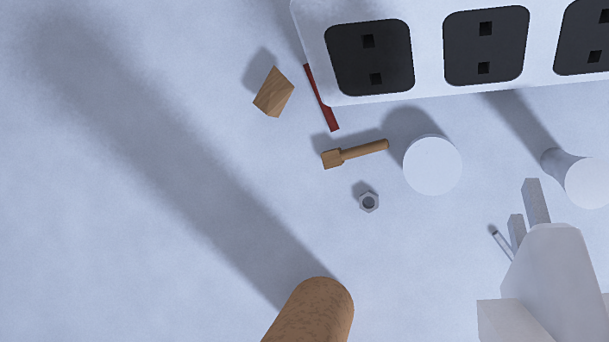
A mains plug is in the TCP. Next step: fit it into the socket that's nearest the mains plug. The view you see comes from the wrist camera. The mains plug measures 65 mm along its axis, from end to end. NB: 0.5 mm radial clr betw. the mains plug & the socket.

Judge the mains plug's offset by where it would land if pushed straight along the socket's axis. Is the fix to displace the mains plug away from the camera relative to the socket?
Yes
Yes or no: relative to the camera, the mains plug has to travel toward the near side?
No
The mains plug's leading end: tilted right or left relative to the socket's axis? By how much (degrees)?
0°
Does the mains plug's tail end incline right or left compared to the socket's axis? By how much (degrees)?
0°
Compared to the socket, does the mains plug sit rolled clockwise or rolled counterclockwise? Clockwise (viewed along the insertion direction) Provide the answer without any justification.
Clockwise
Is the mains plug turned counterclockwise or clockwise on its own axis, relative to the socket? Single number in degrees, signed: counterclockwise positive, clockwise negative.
-7
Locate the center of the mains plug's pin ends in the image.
(521, 201)
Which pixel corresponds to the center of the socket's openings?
(484, 49)
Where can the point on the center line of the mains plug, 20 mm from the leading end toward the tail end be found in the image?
(536, 264)
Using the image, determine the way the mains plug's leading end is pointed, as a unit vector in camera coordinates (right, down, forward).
[-0.04, -0.75, 0.66]
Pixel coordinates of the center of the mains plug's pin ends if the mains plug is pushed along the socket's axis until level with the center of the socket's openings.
(484, 47)
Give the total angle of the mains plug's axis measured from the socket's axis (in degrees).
0
